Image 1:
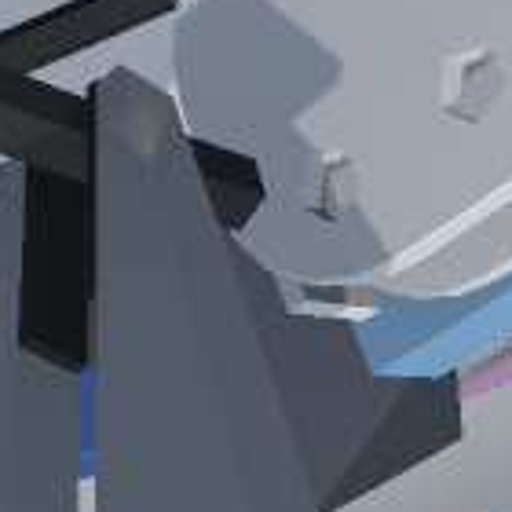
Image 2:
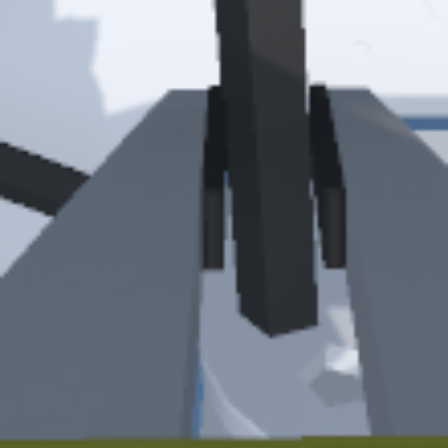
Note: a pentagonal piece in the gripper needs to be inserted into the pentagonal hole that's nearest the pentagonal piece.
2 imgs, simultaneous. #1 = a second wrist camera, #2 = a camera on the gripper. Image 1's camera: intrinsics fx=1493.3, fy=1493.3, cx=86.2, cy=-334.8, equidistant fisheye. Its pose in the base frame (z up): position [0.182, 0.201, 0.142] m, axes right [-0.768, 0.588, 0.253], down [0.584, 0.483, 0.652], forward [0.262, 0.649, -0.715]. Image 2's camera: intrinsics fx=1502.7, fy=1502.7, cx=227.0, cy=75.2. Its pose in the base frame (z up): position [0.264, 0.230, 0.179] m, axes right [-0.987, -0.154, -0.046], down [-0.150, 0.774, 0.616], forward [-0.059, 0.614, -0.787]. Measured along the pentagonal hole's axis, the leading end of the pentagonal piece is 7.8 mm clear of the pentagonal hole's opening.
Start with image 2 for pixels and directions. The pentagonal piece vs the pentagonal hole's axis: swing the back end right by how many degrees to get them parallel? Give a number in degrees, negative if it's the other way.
4
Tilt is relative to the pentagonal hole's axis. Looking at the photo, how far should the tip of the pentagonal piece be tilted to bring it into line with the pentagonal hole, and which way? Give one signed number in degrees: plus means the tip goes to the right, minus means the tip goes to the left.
-4°
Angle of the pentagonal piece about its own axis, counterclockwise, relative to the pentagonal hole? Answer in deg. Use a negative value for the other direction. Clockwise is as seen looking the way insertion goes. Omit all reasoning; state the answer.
2
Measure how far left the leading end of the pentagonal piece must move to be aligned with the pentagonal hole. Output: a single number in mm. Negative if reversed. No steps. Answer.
-6.4
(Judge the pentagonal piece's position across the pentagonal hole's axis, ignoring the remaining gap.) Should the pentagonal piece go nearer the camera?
Yes
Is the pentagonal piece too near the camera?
No
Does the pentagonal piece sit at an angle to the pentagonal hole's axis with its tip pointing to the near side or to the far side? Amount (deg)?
Near side, 9°
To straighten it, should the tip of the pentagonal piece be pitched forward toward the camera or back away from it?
The tip should be pitched back away from the camera.
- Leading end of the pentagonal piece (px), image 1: (242, 196)
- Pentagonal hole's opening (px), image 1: (328, 184)
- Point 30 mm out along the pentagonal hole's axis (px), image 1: (151, 142)
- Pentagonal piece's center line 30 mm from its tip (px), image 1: (28, 122)
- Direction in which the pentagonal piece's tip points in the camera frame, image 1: [0.78, 0.44, 0.45]
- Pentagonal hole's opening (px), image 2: (341, 374)
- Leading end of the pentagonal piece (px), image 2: (282, 314)
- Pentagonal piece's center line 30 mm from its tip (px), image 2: (266, 58)
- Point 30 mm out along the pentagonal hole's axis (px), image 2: (355, 161)
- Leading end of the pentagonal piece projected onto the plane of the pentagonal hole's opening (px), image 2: (281, 365)
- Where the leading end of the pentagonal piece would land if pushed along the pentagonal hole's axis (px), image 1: (284, 204)
